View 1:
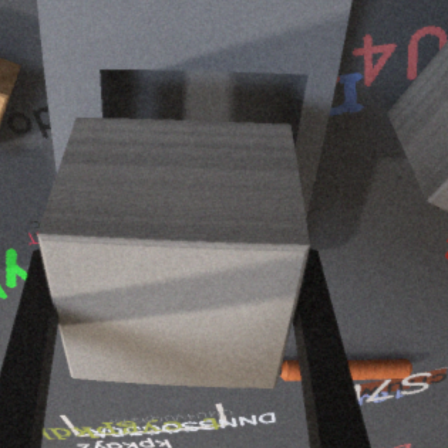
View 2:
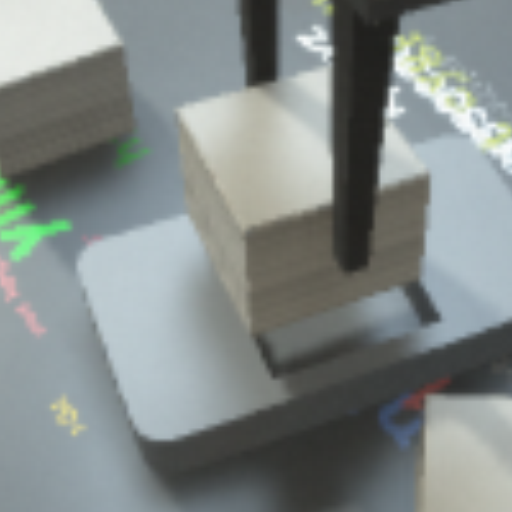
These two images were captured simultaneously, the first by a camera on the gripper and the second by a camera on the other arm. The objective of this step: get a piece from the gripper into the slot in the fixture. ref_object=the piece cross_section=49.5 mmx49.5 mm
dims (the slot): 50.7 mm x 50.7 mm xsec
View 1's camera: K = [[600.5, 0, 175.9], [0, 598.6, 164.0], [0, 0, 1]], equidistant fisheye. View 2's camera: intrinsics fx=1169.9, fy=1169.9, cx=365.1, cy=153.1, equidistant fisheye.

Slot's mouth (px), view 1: (199,153)
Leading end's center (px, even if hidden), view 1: (182,199)
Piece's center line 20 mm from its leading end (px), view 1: (177,256)
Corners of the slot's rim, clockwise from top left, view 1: (99,69), (308,74), (280,221), (108,218)
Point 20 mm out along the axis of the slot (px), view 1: (202,205)
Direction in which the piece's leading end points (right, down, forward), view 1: [0.06, -0.62, 0.79]
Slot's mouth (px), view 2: (323,281)
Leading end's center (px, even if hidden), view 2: (300,247)
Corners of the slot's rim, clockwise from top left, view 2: (210,244), (368,194), (443,320), (272,379)
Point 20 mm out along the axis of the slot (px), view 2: (324,236)
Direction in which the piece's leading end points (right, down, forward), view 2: [-0.03, 0.74, 0.67]
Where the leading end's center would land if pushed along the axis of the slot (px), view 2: (301,275)
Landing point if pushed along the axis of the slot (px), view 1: (181,167)
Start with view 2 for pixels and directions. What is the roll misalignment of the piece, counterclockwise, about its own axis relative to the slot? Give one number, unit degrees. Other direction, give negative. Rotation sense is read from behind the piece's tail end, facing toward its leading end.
1
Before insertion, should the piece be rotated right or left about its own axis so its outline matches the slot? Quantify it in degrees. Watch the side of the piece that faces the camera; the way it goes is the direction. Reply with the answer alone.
Left, 1°
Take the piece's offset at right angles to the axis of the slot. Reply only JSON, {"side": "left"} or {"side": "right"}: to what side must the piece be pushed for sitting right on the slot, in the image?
{"side": "right"}
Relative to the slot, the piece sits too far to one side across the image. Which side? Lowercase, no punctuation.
left
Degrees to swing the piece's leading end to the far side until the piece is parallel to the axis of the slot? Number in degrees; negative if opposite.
4
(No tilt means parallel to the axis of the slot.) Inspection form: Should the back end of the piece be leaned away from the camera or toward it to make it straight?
The back end should be leaned 4° toward the camera.
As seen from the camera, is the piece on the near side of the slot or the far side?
far
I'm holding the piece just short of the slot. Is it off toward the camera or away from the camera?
It's off away from the camera.
